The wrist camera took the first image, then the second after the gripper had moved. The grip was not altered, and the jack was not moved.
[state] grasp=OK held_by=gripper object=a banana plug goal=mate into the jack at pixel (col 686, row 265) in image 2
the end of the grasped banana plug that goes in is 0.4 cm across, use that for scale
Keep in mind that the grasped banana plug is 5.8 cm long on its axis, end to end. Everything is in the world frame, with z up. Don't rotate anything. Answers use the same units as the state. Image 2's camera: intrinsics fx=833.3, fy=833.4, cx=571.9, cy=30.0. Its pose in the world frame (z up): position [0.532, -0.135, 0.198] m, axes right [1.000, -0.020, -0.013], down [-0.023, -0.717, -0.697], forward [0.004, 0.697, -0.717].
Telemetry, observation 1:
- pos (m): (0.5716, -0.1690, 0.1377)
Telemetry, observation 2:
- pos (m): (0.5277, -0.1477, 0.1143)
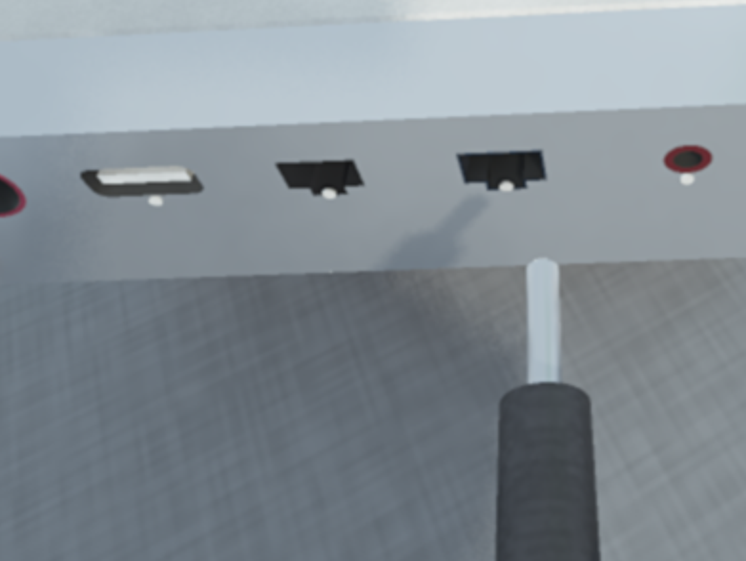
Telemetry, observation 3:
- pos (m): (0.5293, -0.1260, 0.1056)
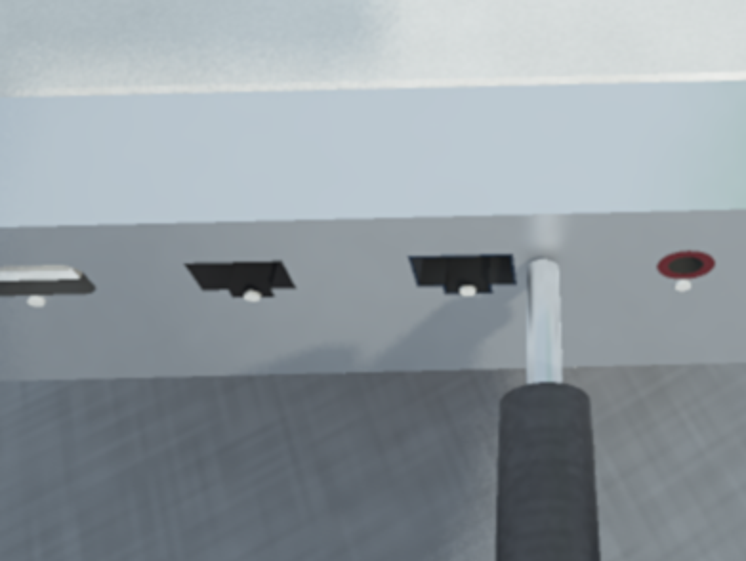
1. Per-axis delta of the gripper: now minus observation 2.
(0.0016, 0.0217, -0.0087)
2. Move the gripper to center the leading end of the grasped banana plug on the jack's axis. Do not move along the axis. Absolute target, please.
(0.5476, -0.1260, 0.1041)
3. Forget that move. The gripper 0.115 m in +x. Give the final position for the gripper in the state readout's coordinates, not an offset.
(0.6443, -0.1260, 0.1056)
